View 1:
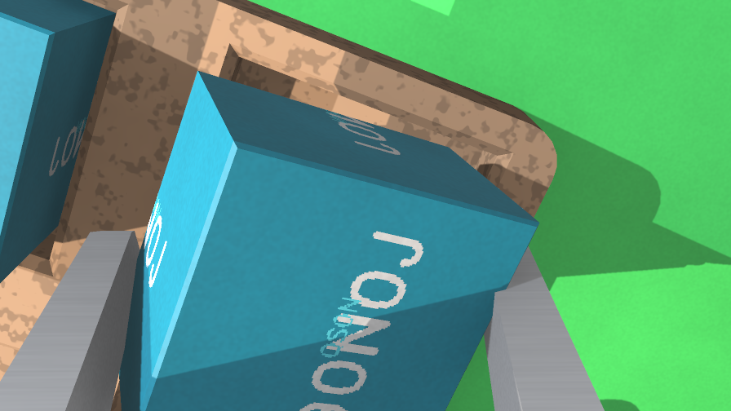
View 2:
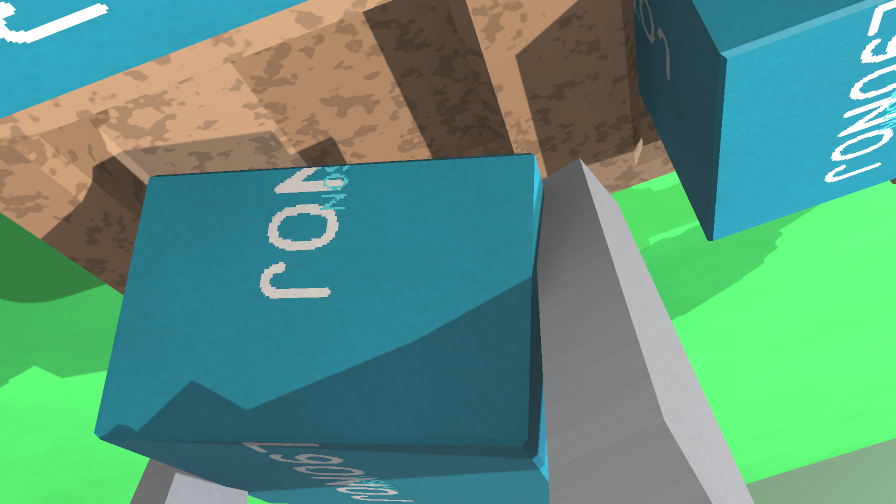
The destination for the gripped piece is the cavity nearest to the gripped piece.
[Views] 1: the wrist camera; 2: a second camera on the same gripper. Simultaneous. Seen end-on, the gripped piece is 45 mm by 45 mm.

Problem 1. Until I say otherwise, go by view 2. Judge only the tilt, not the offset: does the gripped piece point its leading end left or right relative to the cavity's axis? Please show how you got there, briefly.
Leading end at (389,244)
30 mm back along its center line: (368,473)
If it were straight, that would be at (446,460)
The difference has a component of 79.8 px left
At about 8.47 px/mm, that's 79.8 / 8.47 = 9.4 mm
Its back end leans asin(9.4 / 30) = 18° that way, so its leading end points right
=> right
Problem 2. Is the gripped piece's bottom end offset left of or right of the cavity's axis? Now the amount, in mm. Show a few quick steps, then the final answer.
Leading end at (389,244), cavity at (315,179)
Gap along the axis ≈ 12.2 mm
Pushed straight in, it lands at (369,170)
Its miss has a component of 54.3 px right
Scale that way ≈ 7.25 px/mm
Offset = 54.3 / 7.25 = 7.5 mm
=> right, 7.5 mm
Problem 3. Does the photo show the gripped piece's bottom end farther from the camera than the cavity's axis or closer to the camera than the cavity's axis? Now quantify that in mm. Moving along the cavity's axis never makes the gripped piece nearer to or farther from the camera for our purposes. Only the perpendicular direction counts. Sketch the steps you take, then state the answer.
View 2: leading end at (389,244), cavity at (315,179)
View 1: leading end at (286,232), cavity at (322,231)
Let g be the gap along the axis, d the offset away from view 2's camera, and s the offset to the right in view 2
s ≈ 7.5 mm
In view 2 it looks 10.4 mm out along the axis: 0.83 g + 0.56 d - 0.02 s = 10.4
In view 1 it looks 0.6 mm out along the axis: 0.38 g - 0.82 d - 0.43 s = 0.6
Solving: g = 12.1 mm, d = 0.9 mm
=> farther, 0.9 mm
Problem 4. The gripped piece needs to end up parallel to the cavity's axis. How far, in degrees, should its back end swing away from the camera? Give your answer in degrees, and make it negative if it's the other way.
-5
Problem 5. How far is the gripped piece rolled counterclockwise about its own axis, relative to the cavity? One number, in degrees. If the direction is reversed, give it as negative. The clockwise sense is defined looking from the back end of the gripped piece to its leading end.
0
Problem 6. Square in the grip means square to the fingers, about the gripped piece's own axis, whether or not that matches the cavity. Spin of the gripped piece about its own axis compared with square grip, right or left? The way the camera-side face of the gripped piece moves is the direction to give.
right
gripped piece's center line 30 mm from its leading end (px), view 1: (338,332)
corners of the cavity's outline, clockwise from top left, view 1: (237,58), (499,158), (395,379), (156,300)
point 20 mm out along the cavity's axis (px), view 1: (318,278)
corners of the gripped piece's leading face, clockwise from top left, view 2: (156,175), (530,152), (571,298), (296,305)
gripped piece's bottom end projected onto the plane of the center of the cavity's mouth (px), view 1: (291,208)
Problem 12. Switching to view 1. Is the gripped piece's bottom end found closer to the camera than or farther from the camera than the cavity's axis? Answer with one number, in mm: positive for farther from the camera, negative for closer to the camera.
-3.9
